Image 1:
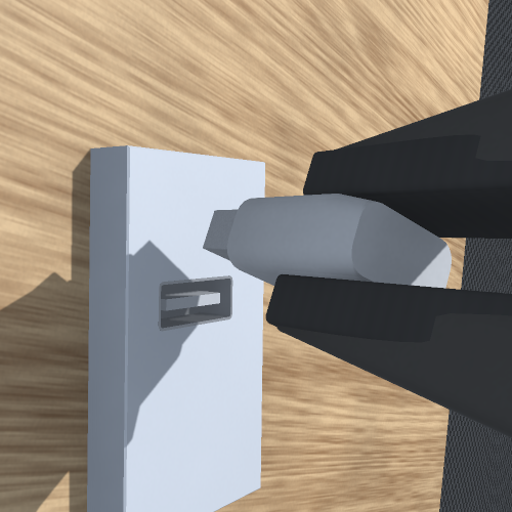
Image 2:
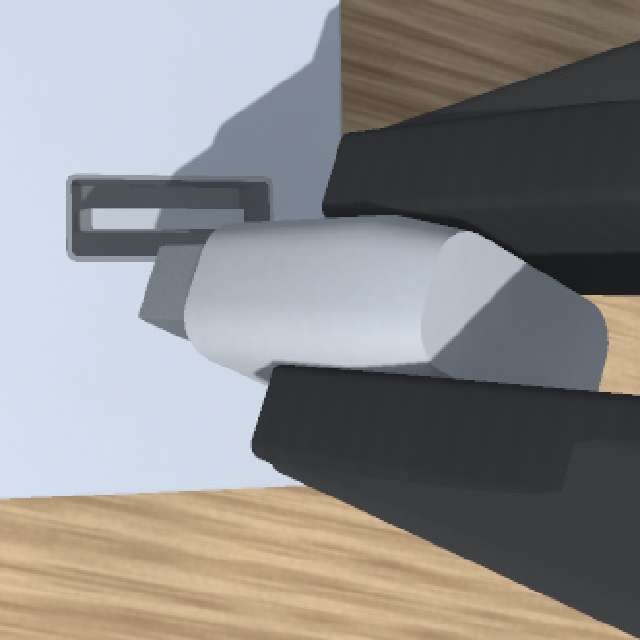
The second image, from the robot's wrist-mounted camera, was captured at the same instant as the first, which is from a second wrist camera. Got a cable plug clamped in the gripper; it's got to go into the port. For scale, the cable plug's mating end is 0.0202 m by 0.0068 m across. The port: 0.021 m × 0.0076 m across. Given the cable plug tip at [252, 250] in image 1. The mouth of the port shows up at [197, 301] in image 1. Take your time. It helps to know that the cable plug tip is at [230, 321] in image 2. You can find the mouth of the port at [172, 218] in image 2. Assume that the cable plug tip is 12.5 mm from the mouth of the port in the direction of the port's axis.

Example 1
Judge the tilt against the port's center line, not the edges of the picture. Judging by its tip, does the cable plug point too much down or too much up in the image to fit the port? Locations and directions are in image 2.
up
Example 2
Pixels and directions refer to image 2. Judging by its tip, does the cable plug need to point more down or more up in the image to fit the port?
down
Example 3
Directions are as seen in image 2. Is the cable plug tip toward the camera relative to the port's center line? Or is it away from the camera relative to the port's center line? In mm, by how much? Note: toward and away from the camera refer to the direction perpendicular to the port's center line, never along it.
away, 0.5 mm
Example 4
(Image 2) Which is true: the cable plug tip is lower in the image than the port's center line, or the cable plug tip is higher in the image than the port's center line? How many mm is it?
lower, 10.2 mm
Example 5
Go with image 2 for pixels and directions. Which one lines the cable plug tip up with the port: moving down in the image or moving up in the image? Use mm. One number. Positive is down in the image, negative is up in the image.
-10.2
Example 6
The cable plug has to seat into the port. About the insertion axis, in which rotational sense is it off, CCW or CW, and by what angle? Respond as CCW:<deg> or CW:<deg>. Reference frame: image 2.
CW:21
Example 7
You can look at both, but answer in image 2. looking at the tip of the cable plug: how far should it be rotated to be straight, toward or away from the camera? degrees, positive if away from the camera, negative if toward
+17°
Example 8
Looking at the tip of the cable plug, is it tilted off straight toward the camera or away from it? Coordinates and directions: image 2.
Toward
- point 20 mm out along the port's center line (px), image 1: [292, 312]
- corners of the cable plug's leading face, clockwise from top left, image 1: [213, 209], [298, 252], [287, 287], [201, 248]
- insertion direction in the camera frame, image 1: [-0.75, -0.02, 0.66]
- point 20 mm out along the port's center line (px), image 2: [251, 204]
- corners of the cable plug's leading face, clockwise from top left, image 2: [158, 245], [317, 324], [298, 392], [135, 317]
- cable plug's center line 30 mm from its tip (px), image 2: [498, 334]
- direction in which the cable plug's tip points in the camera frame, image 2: [-0.52, 0.00, 0.85]
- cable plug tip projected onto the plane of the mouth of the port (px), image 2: [182, 319]
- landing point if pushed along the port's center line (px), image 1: [194, 247]
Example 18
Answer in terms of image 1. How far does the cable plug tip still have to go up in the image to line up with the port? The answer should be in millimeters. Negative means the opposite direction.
-10.0
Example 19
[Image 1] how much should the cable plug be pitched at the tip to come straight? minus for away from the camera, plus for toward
+17°
